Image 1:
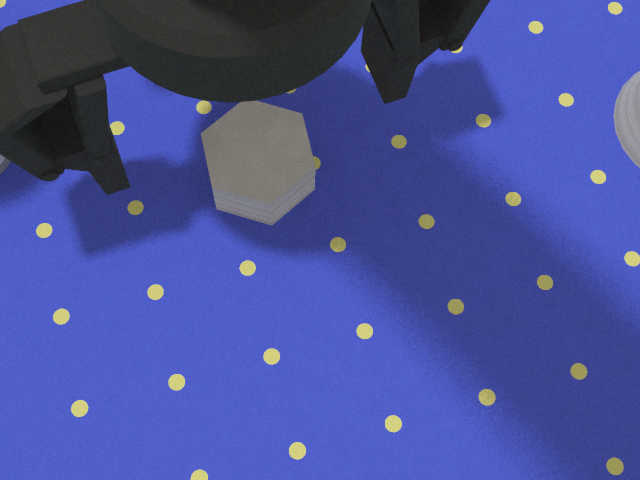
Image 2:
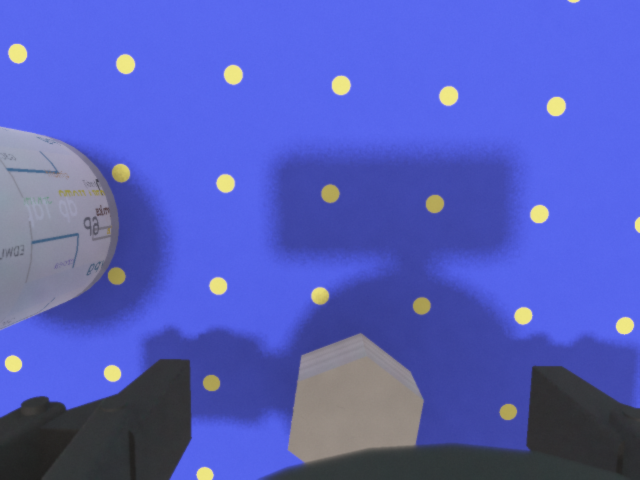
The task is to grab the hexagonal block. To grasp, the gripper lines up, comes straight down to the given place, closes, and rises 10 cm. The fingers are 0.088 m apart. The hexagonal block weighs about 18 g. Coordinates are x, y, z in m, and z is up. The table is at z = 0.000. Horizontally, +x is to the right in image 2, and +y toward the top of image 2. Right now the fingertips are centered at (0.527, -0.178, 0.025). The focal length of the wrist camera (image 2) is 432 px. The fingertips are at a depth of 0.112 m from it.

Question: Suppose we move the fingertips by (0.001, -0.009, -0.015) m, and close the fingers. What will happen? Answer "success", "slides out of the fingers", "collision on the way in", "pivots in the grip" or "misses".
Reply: success

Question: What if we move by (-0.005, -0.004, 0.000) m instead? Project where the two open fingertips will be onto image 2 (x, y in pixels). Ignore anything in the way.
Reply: (174, 413) and (510, 420)

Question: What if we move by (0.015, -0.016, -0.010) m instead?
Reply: (255, 437) and (562, 443)

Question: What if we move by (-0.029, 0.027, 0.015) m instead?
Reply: (36, 316) and (435, 323)

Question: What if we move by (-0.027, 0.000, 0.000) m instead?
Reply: (88, 399) and (425, 406)

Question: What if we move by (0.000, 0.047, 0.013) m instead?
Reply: (165, 226) and (568, 232)
